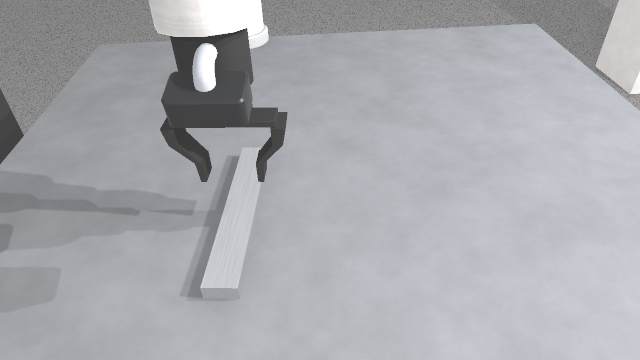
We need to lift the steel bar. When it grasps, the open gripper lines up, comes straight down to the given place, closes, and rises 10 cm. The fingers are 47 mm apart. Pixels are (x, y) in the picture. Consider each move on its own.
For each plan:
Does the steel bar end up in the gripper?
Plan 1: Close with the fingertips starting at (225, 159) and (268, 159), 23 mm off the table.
No.
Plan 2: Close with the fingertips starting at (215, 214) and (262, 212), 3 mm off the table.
Yes.
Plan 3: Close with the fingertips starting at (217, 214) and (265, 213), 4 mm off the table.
Yes.
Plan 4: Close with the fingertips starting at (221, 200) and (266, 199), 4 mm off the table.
Yes.
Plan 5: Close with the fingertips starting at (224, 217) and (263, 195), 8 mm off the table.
No.
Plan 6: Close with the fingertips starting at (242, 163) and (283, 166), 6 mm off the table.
No.
